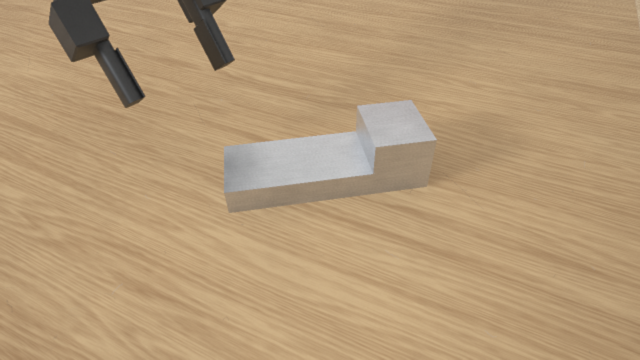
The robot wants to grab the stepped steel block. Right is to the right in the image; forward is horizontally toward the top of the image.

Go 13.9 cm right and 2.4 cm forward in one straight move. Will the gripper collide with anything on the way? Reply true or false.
false
